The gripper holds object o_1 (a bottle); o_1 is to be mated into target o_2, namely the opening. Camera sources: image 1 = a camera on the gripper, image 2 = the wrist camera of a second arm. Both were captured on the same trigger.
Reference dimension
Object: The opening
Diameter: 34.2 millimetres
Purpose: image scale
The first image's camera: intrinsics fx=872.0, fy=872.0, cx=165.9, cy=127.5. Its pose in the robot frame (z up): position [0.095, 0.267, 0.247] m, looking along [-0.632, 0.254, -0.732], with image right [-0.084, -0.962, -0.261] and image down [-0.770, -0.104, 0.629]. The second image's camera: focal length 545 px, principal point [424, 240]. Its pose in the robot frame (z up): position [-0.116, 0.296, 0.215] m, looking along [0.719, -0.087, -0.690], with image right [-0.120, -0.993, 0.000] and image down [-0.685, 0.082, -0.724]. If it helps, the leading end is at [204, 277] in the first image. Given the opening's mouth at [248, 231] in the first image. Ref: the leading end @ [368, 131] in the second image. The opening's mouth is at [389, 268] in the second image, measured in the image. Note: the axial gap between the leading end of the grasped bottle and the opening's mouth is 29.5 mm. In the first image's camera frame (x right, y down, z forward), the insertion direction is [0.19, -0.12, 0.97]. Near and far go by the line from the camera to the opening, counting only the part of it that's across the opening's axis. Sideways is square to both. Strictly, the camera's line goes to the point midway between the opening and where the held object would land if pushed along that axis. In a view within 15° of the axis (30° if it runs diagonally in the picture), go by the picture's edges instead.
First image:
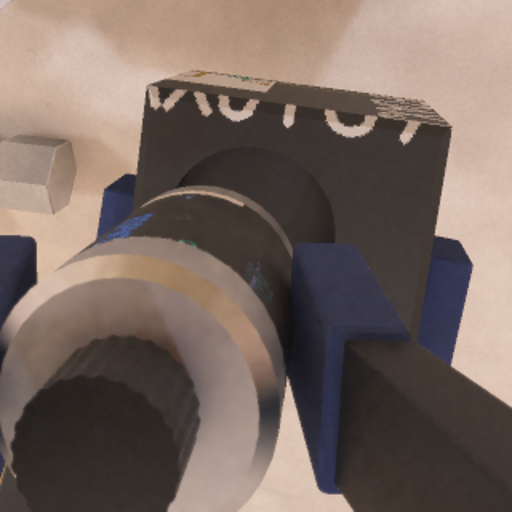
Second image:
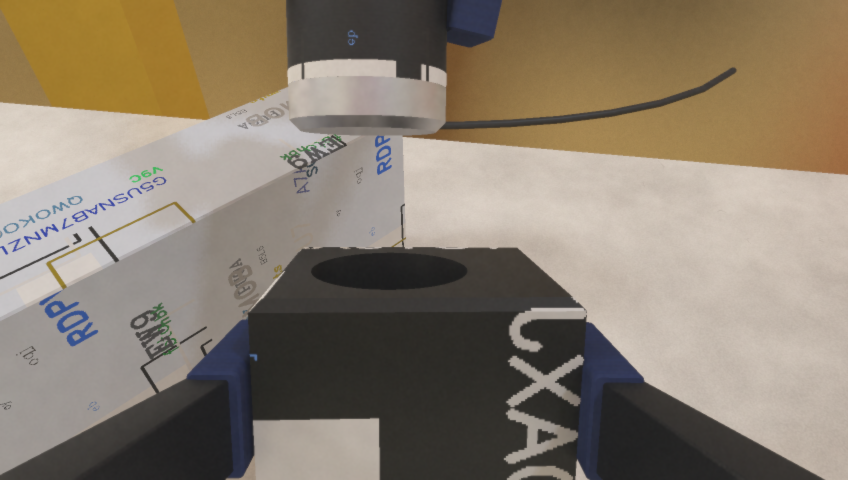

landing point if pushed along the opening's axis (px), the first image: [226, 235]
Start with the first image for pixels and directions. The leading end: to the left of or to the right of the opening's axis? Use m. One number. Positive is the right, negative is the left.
-0.0037
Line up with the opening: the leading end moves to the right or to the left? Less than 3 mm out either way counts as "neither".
right
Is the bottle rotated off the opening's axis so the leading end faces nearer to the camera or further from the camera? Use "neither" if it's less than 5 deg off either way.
neither
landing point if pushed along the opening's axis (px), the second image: [369, 270]
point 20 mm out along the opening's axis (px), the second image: [390, 177]
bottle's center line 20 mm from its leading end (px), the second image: [368, 31]
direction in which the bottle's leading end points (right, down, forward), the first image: [0.19, -0.07, 0.98]
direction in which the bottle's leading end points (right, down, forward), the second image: [-0.01, 0.99, 0.13]
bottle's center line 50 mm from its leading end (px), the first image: [141, 382]
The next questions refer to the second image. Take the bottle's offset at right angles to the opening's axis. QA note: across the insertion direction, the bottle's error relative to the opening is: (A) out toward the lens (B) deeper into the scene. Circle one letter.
A
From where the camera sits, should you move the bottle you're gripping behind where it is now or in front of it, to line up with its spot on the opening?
Behind
